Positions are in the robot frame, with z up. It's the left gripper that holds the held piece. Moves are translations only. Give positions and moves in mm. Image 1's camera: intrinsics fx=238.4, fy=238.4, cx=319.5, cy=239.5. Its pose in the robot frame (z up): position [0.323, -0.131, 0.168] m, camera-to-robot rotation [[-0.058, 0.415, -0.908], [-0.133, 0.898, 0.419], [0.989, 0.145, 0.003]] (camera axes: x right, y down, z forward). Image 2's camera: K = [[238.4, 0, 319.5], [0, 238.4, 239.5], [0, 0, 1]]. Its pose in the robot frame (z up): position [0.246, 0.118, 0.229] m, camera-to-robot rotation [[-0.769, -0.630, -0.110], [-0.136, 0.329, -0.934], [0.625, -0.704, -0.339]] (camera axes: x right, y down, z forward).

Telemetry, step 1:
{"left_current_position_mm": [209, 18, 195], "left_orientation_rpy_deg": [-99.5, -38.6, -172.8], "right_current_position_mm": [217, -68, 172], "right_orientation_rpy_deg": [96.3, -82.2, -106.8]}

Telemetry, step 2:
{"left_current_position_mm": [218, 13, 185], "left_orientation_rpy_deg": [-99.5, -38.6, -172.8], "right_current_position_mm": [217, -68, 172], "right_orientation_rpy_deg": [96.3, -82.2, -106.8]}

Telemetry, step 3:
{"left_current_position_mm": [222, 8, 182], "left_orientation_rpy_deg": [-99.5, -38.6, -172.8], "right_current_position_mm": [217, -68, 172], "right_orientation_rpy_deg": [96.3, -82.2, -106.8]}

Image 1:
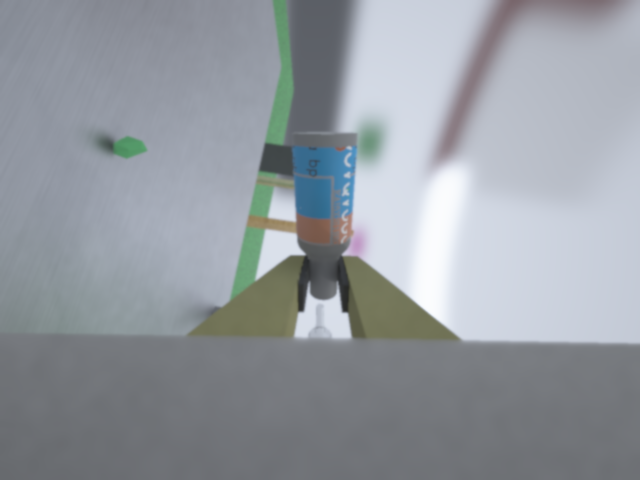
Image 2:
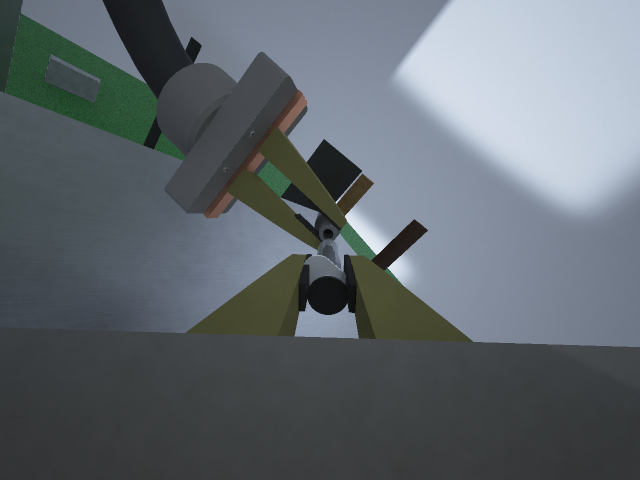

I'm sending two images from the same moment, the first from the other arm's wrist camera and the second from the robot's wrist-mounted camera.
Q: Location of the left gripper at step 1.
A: [209, 18, 195]
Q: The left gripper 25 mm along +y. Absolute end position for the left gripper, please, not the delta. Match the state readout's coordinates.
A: [222, 33, 182]
